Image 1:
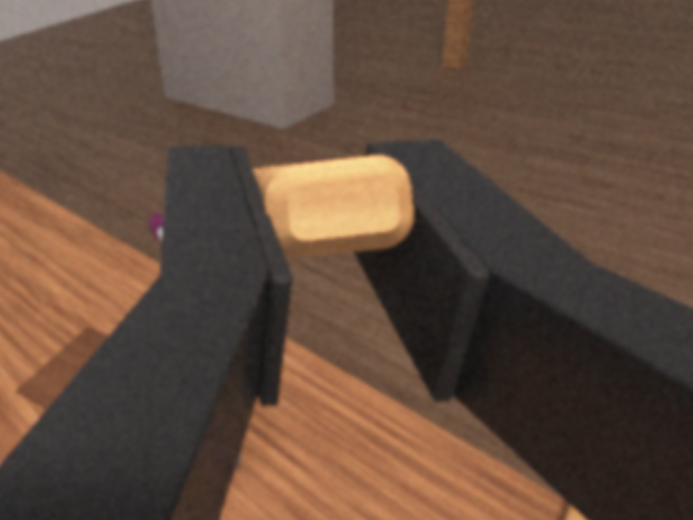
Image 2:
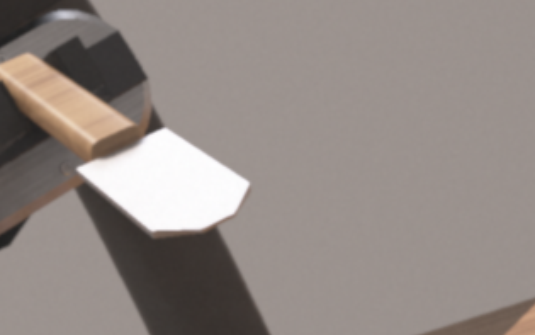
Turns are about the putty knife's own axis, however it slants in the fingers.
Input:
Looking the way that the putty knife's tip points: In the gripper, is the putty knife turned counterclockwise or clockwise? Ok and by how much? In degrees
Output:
counterclockwise, 6 degrees
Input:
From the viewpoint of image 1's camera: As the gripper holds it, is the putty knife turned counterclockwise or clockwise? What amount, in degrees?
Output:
counterclockwise, 6 degrees
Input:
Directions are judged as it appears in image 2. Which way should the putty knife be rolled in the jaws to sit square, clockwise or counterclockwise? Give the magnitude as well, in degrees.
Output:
counterclockwise, 6 degrees
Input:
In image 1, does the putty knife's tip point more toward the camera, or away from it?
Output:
away
